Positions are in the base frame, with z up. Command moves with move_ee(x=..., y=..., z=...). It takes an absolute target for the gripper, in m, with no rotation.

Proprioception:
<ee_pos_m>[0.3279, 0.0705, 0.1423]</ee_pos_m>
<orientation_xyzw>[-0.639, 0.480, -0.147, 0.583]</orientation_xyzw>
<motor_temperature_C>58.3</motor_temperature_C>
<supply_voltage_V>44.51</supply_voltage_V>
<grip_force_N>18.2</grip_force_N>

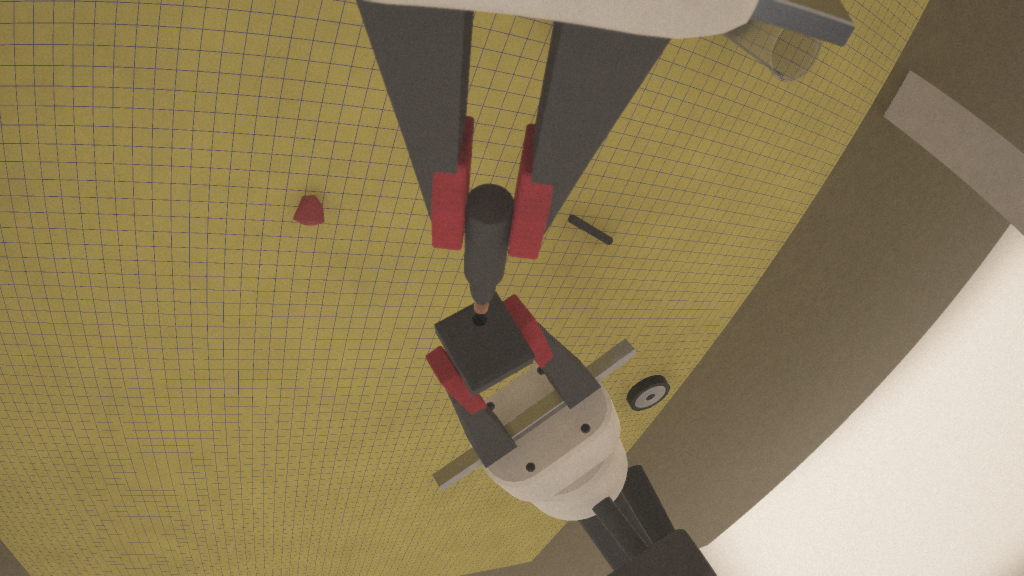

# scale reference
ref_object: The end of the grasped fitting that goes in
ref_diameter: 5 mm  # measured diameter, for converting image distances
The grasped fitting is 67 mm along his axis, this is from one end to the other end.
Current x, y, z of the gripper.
[0.3279, 0.0705, 0.1423]

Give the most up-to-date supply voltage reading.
44.51 V
